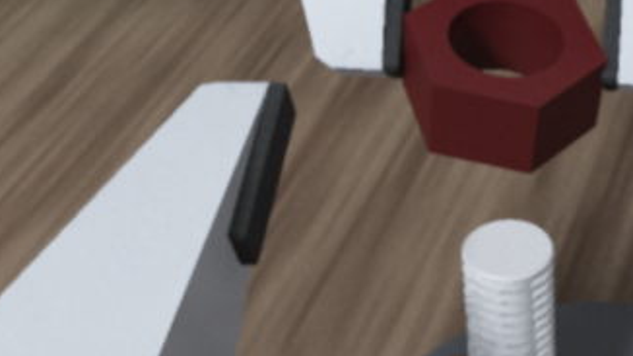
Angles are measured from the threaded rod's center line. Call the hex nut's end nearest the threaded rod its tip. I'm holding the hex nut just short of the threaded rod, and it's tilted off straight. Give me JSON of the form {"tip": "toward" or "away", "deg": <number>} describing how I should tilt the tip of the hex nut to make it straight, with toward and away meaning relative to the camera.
{"tip": "toward", "deg": 8}
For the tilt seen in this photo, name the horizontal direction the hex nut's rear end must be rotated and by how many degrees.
Left, 6°
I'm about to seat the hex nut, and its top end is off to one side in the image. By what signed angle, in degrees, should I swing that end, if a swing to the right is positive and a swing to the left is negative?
-6°
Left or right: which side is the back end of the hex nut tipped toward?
Right
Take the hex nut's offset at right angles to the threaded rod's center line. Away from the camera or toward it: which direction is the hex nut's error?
Toward the camera.
